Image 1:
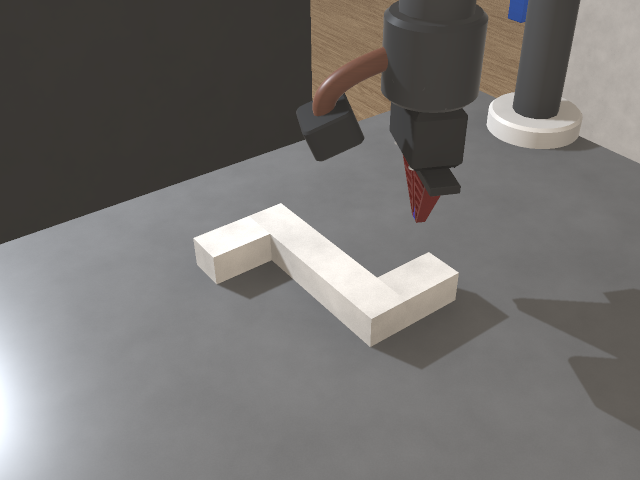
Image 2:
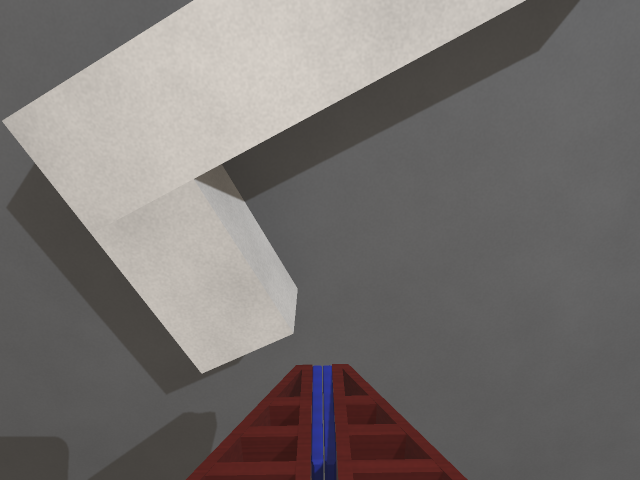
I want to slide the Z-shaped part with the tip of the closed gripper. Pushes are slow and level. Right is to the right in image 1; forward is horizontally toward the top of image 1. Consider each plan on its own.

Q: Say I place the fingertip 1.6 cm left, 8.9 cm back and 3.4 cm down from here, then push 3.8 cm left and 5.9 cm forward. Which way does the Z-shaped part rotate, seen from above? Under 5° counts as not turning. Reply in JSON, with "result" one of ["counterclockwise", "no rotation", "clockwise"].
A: {"result": "no rotation"}

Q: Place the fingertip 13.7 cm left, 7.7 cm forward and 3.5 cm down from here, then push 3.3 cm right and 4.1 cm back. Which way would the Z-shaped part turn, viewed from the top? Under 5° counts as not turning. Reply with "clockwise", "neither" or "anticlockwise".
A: neither

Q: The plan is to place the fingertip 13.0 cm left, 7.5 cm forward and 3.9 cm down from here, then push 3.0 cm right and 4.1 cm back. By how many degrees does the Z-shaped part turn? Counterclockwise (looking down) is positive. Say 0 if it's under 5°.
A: 0

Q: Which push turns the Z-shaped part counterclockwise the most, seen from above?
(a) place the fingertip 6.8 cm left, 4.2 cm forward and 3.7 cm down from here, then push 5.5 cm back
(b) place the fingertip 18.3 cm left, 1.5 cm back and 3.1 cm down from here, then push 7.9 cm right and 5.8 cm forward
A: (a)

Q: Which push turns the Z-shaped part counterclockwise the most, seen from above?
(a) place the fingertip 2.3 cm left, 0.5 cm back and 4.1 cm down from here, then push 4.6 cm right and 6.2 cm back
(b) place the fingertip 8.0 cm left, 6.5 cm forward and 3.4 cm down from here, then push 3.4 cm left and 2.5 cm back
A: (b)

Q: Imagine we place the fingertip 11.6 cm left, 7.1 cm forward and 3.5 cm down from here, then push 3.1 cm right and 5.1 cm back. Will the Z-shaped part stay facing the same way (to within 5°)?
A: Yes.
